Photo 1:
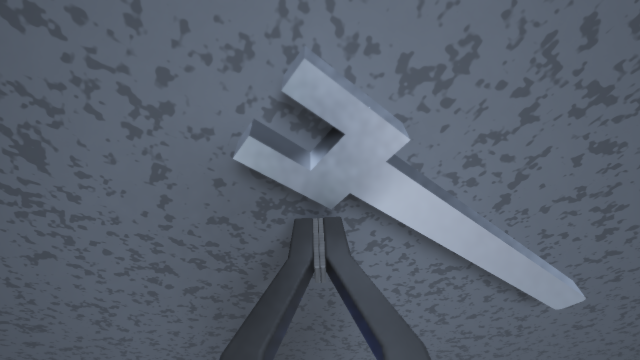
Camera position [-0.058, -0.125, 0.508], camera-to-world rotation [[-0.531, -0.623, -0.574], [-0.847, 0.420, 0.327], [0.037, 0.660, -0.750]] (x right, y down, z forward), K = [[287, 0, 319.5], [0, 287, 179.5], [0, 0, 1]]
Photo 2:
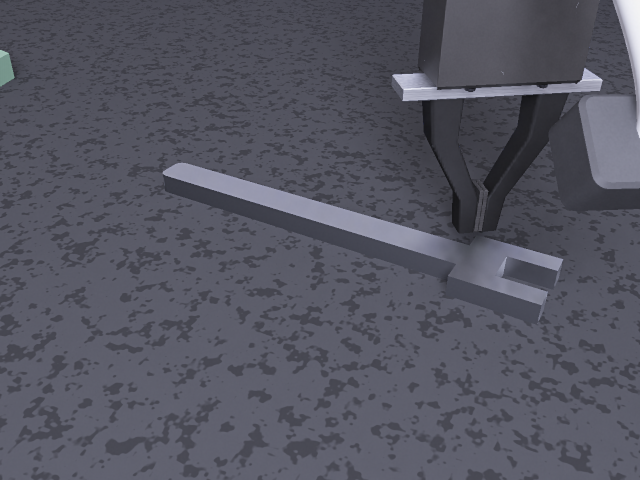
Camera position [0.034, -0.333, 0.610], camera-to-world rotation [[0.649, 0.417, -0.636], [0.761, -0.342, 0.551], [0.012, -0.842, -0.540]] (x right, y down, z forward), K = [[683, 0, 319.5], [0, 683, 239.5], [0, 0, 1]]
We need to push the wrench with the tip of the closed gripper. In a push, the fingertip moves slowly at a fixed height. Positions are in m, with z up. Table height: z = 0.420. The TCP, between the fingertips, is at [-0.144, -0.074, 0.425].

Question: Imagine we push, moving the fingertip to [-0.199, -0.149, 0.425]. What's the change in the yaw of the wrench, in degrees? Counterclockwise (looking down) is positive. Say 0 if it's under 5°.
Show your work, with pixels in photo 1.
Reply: The push goes from [318, 226] to [515, 229].
In photo 1, it goes mostly right.
The center of mass is at [455, 226].
The push's line passes through the center of mass.
Pushing right, through the center of mass, slides it with almost no turn.
Answer: 0
